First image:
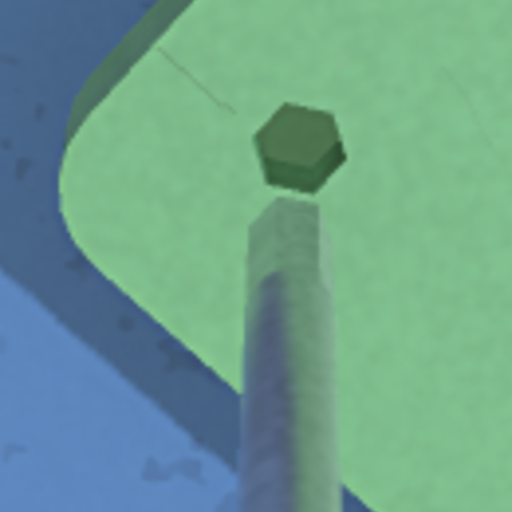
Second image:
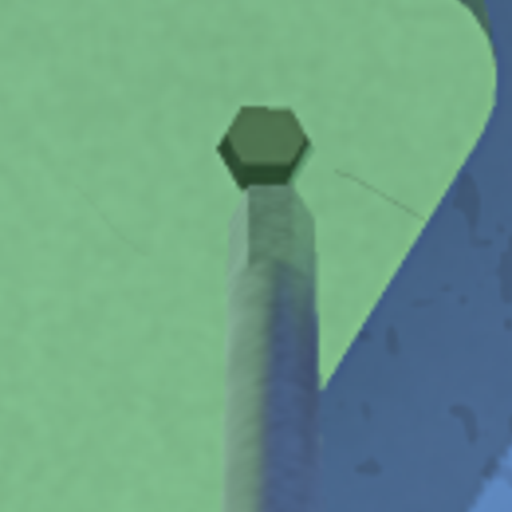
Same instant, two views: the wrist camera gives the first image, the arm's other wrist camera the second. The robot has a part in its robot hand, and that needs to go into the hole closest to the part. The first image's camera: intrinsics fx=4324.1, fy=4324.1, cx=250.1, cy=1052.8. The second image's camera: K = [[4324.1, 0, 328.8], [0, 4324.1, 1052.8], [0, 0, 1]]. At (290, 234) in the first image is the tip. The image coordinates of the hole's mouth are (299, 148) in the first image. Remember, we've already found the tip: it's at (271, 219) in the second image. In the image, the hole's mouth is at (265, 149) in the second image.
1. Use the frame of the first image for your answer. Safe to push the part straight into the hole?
Yes. It's lined up and straight, so slide it straight in.
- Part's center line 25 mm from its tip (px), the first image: (289, 450)
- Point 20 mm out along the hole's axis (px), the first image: (305, 302)
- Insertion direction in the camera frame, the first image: [0.00, -0.46, 0.89]
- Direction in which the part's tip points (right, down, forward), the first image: [0.01, -0.45, 0.89]
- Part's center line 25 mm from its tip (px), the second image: (272, 452)
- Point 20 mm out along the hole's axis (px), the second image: (257, 305)
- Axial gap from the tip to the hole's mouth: 10.8 mm
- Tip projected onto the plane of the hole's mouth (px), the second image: (275, 140)
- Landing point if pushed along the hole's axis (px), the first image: (287, 156)
